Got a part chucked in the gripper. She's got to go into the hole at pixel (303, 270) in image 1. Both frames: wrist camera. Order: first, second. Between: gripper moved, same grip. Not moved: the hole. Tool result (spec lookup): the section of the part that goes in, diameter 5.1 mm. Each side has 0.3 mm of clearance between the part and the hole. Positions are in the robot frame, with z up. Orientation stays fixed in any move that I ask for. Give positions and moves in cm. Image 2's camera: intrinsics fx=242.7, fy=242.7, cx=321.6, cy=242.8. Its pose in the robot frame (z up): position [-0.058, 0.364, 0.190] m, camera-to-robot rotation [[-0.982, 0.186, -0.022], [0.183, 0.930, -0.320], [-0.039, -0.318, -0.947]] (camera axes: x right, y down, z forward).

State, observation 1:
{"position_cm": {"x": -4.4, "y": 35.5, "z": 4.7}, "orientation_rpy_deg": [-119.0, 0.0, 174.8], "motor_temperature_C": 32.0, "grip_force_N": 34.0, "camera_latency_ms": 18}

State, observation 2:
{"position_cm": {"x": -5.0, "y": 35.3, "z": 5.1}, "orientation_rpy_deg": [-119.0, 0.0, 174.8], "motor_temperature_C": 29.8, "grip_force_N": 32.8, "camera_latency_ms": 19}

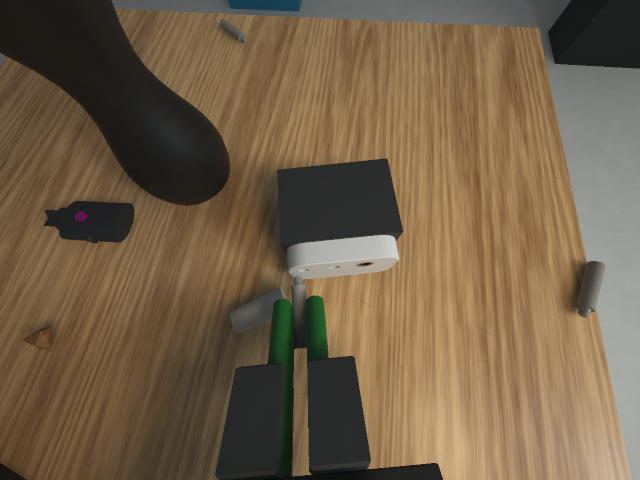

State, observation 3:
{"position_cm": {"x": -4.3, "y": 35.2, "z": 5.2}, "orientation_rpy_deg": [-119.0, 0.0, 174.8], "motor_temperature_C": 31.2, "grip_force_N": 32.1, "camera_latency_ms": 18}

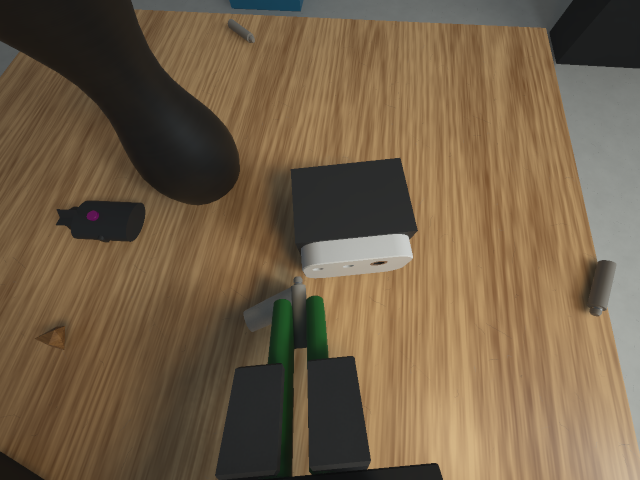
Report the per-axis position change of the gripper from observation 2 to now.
{"x": 0.7, "y": -0.1, "z": 0.1}

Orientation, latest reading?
[-119.0, 0.0, 174.8]
